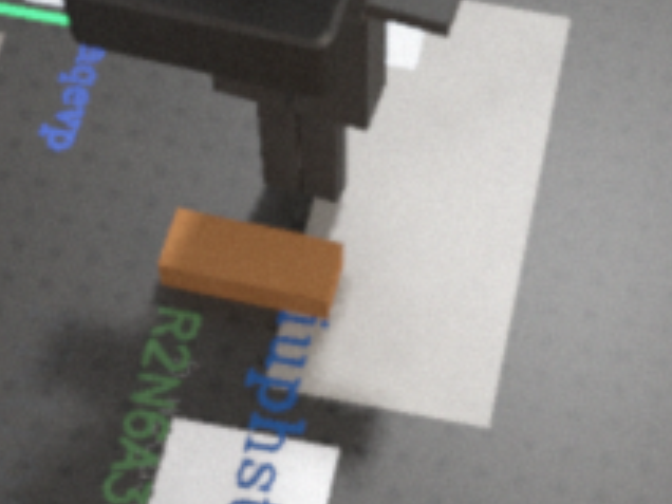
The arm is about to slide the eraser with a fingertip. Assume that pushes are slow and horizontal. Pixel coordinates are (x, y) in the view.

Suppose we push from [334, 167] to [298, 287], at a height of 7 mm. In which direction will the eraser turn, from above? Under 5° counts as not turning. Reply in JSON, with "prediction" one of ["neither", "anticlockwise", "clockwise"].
{"prediction": "clockwise"}
